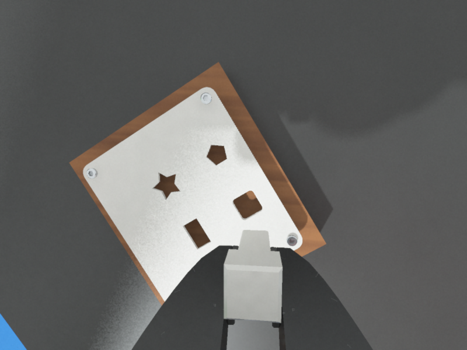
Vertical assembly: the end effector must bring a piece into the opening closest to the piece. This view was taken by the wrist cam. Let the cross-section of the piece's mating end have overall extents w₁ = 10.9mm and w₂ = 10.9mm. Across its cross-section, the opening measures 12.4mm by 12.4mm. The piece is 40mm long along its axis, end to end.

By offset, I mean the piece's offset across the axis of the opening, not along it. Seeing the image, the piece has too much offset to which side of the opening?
The right
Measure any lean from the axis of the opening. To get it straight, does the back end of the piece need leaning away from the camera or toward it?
Away from the camera
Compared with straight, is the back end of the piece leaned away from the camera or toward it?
Toward the camera
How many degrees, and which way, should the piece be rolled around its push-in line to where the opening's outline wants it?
31.5° counterclockwise.
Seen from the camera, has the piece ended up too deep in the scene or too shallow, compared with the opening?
Too deep
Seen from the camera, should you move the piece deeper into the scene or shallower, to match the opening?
Shallower
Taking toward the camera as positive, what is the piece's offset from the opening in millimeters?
-8.4 mm
